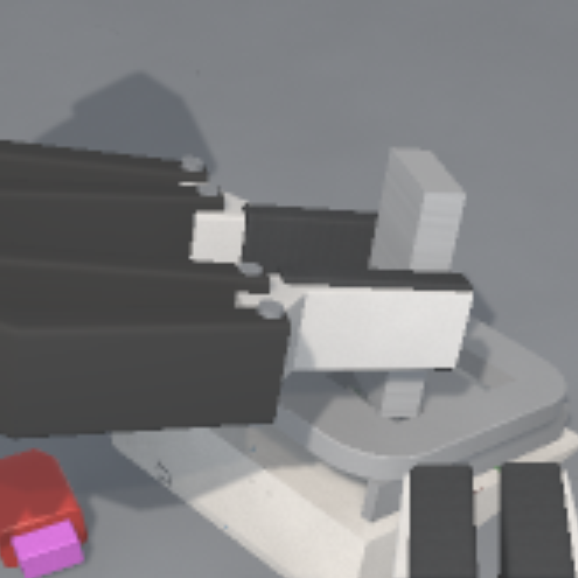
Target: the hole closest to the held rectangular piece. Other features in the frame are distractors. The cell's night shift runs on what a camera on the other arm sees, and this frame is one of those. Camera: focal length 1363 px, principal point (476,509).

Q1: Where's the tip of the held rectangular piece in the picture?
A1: (382,391)
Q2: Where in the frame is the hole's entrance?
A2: (375,392)
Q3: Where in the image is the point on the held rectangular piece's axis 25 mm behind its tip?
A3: (403,291)
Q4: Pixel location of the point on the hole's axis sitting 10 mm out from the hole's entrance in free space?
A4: (384,353)
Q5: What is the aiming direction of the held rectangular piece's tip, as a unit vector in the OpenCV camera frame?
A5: [-0.21, 0.80, 0.56]
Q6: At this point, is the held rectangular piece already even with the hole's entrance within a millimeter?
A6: Yes
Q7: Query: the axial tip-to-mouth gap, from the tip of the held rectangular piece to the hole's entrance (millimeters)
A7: 0.4
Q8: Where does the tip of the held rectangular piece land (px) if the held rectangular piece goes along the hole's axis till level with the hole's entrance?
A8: (382,392)
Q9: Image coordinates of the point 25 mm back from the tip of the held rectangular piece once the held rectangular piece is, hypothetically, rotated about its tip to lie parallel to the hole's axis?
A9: (405,290)
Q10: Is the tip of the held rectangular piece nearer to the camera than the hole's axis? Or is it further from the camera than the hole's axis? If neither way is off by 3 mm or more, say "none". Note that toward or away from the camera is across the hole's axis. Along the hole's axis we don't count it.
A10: none
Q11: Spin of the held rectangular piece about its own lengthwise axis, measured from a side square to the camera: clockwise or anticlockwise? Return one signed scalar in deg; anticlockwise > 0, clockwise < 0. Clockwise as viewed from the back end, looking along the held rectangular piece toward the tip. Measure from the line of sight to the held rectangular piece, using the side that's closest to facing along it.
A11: 24
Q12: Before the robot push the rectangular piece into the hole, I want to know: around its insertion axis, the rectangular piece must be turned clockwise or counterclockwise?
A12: Counterclockwise
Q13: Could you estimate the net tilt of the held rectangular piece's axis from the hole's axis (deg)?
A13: 2
